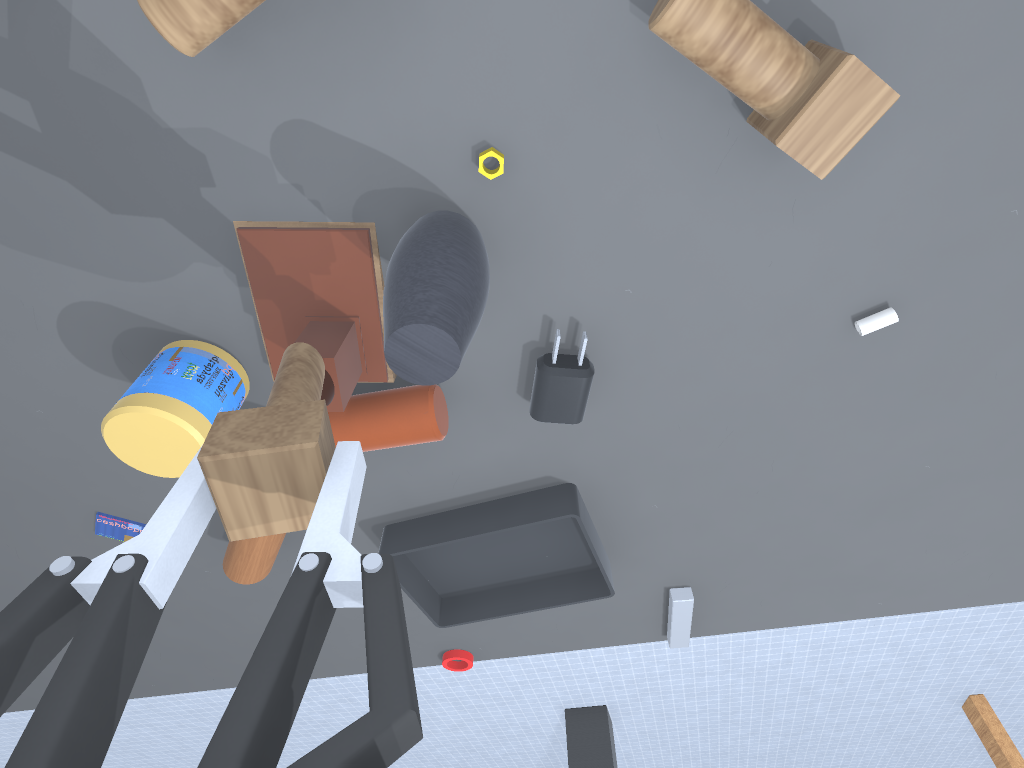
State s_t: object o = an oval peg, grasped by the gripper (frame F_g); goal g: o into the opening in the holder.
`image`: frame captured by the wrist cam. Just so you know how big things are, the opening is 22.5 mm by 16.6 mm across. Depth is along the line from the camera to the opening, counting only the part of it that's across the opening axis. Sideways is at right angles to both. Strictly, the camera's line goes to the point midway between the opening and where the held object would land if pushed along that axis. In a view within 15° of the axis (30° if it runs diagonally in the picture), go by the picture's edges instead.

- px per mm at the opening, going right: 2.5
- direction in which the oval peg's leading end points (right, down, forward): [-0.20, -0.49, 0.85]
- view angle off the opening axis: 37°
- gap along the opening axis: 3.3 mm
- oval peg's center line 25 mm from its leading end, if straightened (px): (281, 400)
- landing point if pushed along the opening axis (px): (306, 361)
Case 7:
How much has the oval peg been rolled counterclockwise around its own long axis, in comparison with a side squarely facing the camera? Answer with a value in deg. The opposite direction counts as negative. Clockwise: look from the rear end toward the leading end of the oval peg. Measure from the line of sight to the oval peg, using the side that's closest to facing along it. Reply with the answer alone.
23
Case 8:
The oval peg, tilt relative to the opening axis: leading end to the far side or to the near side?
far side
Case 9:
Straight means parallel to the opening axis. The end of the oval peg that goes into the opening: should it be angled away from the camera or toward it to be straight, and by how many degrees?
Toward the camera, 8°
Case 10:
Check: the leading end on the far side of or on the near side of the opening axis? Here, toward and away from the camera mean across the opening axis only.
near side
